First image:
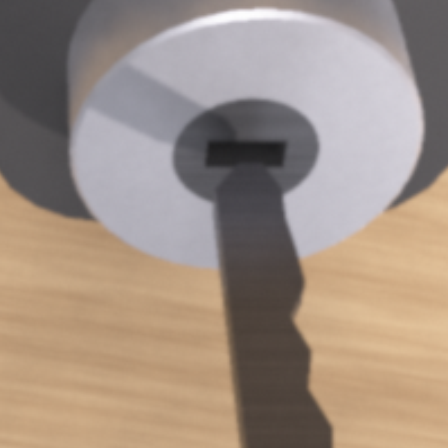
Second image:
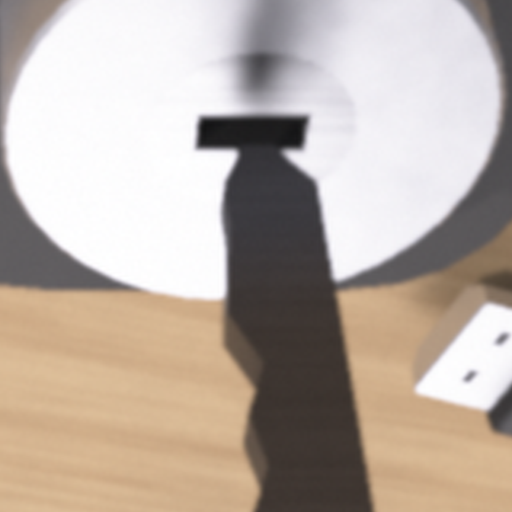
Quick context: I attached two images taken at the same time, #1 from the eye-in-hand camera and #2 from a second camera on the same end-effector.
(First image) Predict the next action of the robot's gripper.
It's lined up and straight, so guide it straight in.
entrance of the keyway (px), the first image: (245, 153)
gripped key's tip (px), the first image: (248, 174)
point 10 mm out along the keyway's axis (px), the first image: (257, 240)
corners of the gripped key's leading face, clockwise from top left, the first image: (238, 162), (261, 162), (258, 185), (235, 185)
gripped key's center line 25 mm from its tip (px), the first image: (283, 418)
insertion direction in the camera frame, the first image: [0.00, -0.73, 0.68]
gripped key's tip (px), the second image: (255, 161)
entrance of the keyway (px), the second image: (251, 132)
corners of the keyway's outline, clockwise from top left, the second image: (196, 113), (311, 113), (304, 151), (192, 151)
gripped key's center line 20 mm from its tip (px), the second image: (294, 430)
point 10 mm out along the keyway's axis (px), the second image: (269, 256)
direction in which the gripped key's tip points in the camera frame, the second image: [0.00, -0.73, 0.68]
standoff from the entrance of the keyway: 2.4 mm
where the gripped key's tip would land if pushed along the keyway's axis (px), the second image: (251, 132)
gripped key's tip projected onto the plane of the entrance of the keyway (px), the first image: (245, 153)
